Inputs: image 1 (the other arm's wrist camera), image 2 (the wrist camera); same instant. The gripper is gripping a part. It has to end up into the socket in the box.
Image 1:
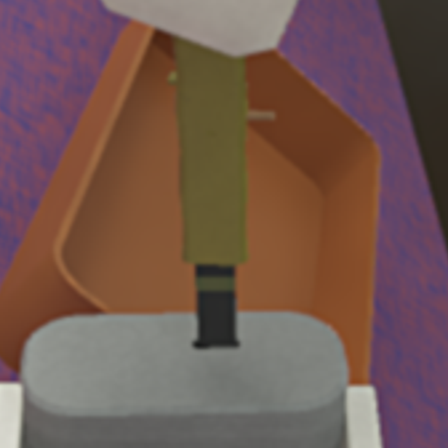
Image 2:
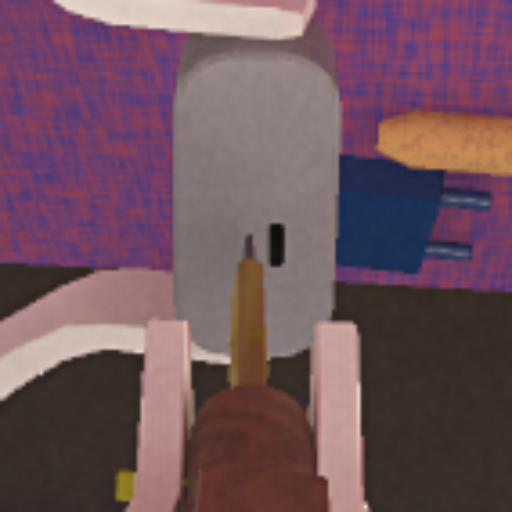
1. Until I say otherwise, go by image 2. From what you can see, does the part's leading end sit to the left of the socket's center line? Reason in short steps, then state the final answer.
Tip at (246, 251), socket at (276, 245)
Gap along the axis ≈ 2.0 mm
Pushed straight in, it lands at (246, 243)
Its miss has a component of 29.5 px left
Scale that way ≈ 10.26 px/mm
Offset = 29.5 / 10.26 = 2.9 mm
Answer: yes
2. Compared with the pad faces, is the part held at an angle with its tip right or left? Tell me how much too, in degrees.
1° left
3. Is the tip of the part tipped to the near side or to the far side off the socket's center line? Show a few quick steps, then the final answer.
If it were straight, the part would be seen about 23° from end-on
It's seen about 21° from end-on
Its tail end leans 23 - 21 = 2° to the near side, so its tip points to the far side
Answer: far side
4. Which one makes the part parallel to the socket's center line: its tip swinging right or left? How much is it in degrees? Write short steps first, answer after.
Tip at (246, 251)
30 mm back along its center line: (248, 383)
If it were straight, that would be at (242, 396)
The difference has a component of 5.5 px right
At about 12.37 px/mm, that's 5.5 / 12.37 = 0.4 mm
Its tail end leans asin(0.4 / 30) = 1° that way, so its tip points left
Answer: 1° right
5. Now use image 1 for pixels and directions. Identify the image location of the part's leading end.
(217, 344)
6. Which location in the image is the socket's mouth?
(216, 343)
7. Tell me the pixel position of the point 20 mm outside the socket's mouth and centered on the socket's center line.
(220, 159)
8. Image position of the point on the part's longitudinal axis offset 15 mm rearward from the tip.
(213, 205)
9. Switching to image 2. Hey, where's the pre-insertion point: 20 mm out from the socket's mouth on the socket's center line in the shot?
(277, 333)
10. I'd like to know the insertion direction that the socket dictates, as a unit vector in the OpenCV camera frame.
[0.03, -0.46, 0.89]
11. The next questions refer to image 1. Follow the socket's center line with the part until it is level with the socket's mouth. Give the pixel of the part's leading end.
(217, 361)
